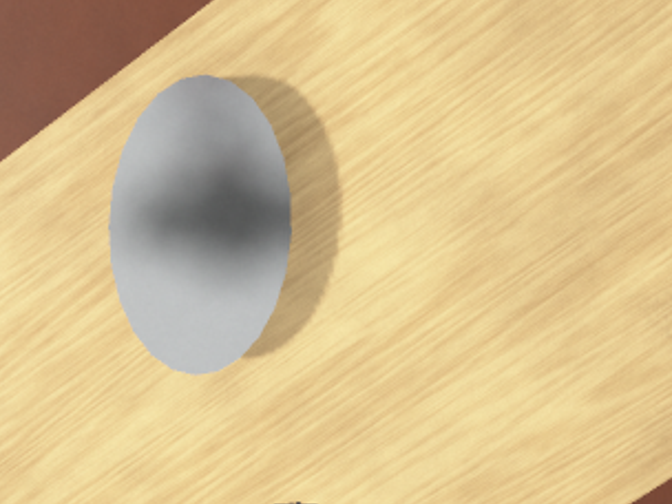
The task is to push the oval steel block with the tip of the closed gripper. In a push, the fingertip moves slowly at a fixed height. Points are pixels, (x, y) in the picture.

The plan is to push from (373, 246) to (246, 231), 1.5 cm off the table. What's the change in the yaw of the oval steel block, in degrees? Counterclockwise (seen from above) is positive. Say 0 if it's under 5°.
0
